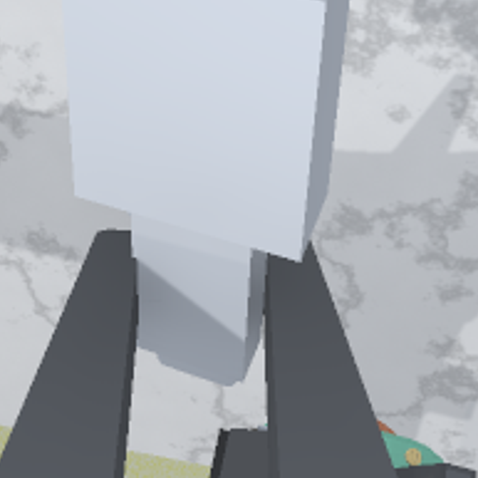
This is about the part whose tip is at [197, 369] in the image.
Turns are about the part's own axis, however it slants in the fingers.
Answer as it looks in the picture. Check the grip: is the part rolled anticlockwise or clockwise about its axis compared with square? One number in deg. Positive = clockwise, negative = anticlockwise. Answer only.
20
